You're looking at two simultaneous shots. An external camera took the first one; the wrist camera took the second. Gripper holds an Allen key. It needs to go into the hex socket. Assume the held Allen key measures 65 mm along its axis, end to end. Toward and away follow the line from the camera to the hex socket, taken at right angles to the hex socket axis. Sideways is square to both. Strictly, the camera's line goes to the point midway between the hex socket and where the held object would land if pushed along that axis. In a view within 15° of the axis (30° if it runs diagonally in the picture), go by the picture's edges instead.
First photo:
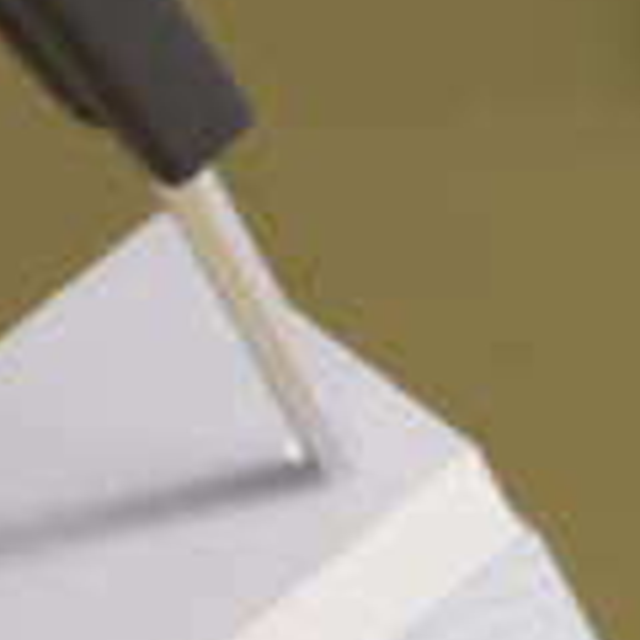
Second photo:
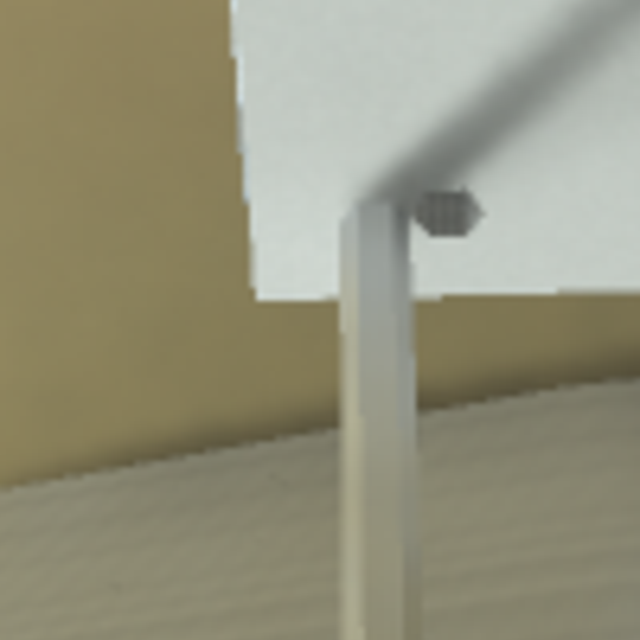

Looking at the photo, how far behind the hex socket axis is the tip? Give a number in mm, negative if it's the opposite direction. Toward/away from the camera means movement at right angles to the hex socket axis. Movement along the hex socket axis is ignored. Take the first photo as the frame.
-4.0

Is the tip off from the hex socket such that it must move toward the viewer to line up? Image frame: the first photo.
No
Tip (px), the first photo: [343, 464]
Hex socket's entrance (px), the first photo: [310, 442]
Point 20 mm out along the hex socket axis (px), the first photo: [197, 241]
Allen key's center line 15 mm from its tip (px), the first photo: [258, 313]
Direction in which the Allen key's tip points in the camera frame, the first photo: [0.35, 0.63, 0.69]
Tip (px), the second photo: [374, 219]
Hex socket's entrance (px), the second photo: [448, 213]
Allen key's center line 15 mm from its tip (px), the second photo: [379, 422]
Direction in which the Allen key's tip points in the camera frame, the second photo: [-0.09, -0.70, 0.71]
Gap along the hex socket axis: 0.1 mm
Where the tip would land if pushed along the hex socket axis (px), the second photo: [374, 217]
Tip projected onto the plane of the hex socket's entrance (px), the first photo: [344, 465]

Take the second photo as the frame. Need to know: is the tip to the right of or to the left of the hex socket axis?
Left

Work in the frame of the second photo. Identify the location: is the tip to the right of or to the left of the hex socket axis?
Left
